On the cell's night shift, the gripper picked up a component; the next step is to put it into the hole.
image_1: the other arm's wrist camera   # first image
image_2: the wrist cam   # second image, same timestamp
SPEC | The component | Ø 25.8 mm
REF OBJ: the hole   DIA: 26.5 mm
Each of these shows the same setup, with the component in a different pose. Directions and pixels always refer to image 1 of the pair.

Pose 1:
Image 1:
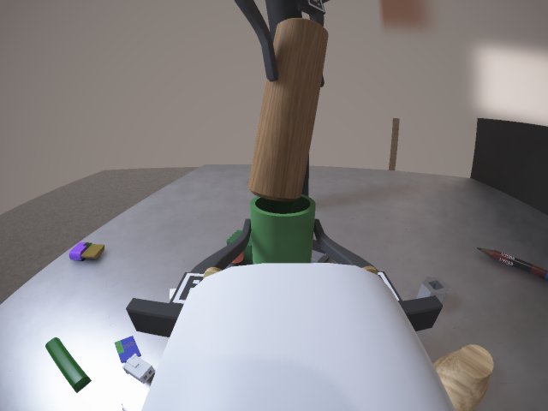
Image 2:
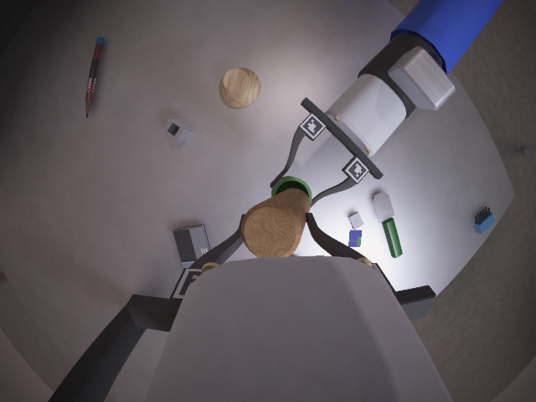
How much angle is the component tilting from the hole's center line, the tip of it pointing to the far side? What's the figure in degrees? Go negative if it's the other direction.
-8.2
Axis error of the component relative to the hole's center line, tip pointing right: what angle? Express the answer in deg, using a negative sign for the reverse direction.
-9.5
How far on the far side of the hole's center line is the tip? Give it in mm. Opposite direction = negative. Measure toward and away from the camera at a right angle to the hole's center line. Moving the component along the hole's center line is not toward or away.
3.1

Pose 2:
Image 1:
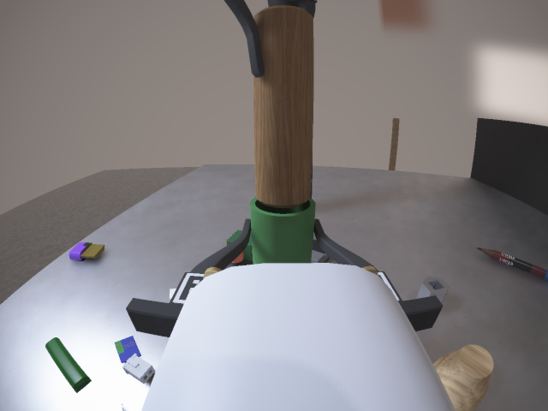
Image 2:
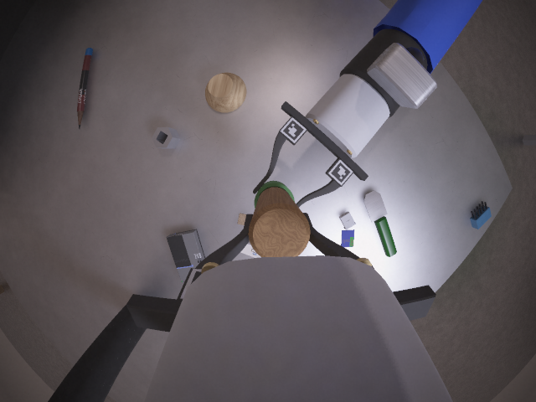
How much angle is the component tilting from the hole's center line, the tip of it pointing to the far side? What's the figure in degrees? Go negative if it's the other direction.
0.0
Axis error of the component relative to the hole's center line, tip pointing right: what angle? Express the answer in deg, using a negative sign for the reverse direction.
0.0
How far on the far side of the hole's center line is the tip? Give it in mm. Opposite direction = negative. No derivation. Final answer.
0.0

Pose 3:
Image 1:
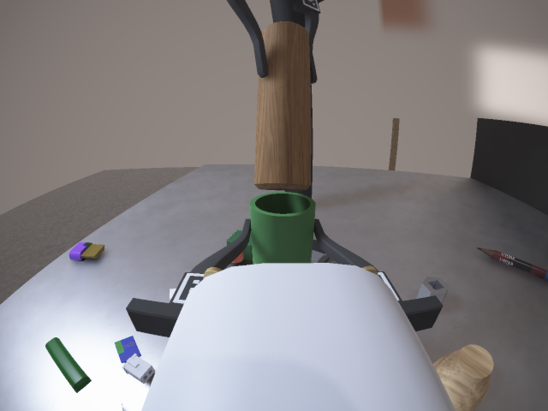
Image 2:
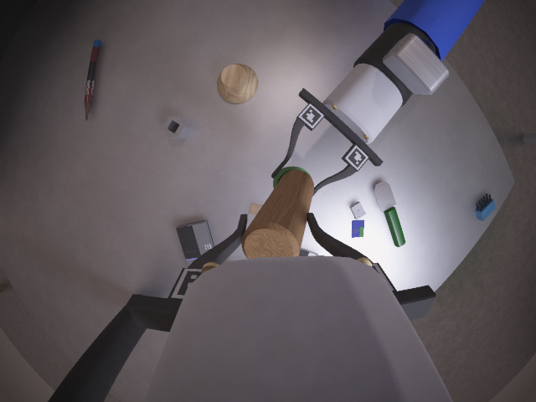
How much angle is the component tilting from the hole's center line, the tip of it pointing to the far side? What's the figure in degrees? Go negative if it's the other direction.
-20.7
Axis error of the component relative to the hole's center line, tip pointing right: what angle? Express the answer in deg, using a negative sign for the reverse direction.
-0.8
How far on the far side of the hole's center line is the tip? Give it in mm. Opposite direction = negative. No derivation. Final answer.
-2.2

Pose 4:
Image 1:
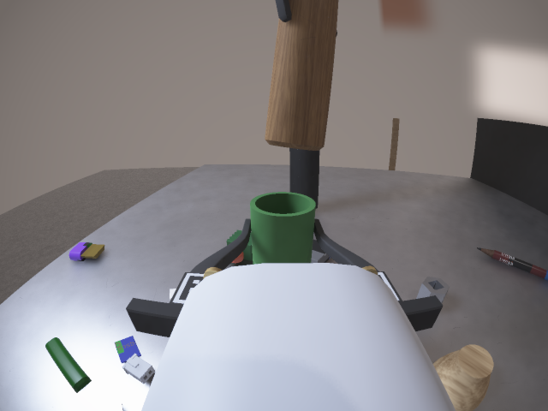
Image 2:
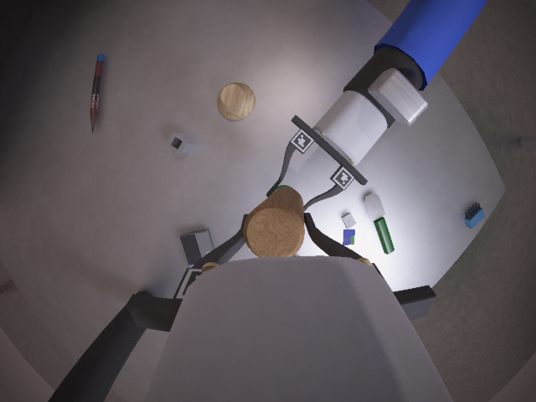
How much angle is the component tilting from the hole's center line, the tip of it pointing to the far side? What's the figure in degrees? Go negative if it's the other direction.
-5.2
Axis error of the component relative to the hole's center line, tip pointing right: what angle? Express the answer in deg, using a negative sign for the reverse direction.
-6.1
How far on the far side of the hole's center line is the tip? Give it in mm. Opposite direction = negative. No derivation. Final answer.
-2.8

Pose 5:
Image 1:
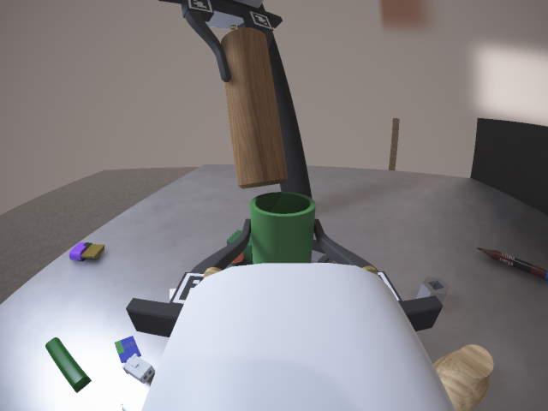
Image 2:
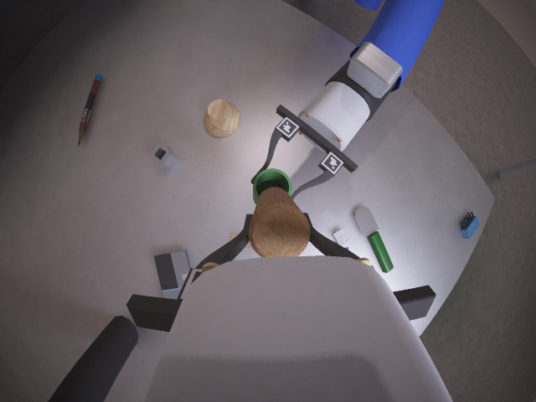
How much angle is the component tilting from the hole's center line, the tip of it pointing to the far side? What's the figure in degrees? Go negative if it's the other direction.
-16.2
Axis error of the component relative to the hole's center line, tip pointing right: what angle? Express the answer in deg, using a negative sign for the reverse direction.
7.9
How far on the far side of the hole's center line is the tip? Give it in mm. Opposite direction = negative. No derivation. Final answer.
10.3

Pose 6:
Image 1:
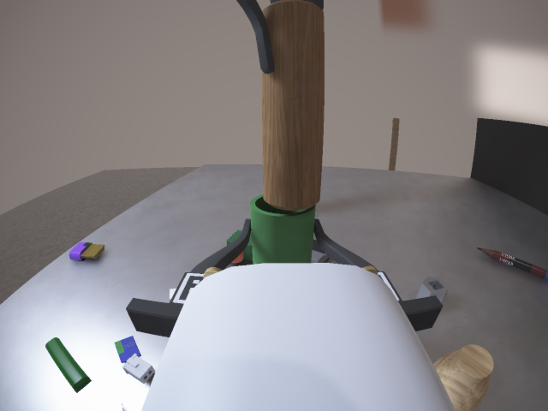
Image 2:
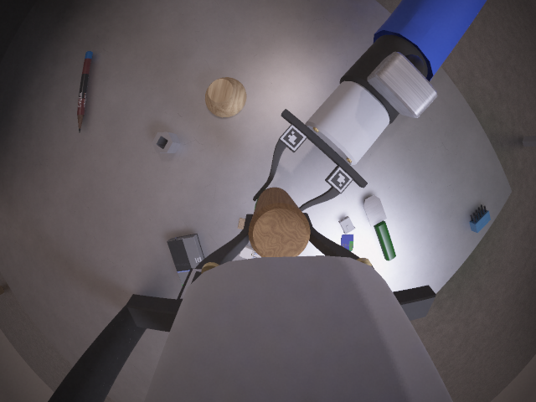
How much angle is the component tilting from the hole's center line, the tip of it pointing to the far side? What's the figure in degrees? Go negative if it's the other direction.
0.0
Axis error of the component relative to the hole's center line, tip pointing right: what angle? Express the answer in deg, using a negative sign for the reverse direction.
0.0
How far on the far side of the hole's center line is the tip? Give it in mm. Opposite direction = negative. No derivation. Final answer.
-4.3
